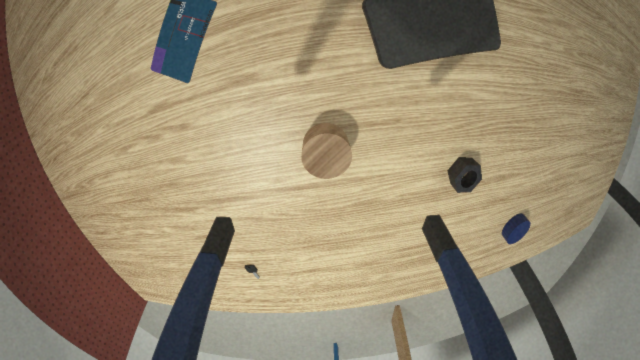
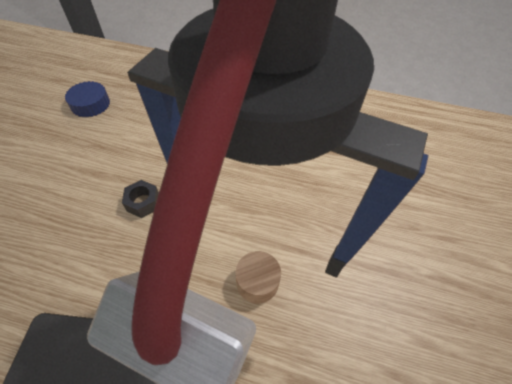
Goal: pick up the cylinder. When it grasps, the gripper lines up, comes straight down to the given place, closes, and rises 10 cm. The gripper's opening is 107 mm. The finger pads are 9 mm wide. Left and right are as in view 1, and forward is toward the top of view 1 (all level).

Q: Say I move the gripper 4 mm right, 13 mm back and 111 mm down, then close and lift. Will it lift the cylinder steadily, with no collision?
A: Yes

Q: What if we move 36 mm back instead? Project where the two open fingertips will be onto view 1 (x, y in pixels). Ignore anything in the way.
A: (247, 263) and (407, 261)

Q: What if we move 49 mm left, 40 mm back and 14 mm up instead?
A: (180, 275) and (337, 286)

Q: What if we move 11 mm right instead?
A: (251, 224) and (439, 221)

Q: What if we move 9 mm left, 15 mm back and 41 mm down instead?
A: (241, 199) and (387, 199)
